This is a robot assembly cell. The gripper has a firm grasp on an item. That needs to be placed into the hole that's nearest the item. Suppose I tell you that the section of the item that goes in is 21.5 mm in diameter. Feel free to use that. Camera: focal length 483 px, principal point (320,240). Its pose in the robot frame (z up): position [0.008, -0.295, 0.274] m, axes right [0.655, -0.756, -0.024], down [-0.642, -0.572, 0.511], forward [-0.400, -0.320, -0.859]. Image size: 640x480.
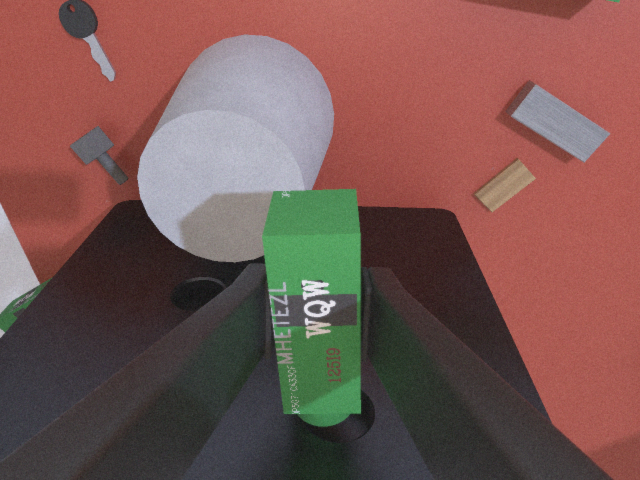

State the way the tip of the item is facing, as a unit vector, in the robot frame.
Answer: [-0.73, -0.69, 0.00]
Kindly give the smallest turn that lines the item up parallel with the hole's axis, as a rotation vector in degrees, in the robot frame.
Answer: [0, 0, -4]
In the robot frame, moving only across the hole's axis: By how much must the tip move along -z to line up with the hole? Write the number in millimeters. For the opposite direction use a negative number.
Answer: -2
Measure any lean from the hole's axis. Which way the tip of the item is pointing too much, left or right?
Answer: It points too much to the right.
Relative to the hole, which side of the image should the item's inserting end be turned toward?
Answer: Left
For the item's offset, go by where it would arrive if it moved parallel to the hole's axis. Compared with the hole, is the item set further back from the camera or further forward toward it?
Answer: Further back
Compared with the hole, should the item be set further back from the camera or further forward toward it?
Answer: Further forward
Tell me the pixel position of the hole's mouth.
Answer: (338,410)
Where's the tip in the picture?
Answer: (324,401)
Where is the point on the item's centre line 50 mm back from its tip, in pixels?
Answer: (317,280)
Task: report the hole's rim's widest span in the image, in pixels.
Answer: 68 px
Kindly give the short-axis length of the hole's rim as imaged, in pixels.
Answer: 55 px
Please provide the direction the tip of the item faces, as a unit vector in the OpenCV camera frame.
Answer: [0.04, 0.86, 0.51]
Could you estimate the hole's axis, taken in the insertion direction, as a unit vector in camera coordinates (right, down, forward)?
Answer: [-0.02, 0.86, 0.51]
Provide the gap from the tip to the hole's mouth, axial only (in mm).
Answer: 2 mm
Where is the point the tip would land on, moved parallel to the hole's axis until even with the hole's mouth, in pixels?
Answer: (323,405)
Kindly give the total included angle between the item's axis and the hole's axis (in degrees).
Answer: 4 deg
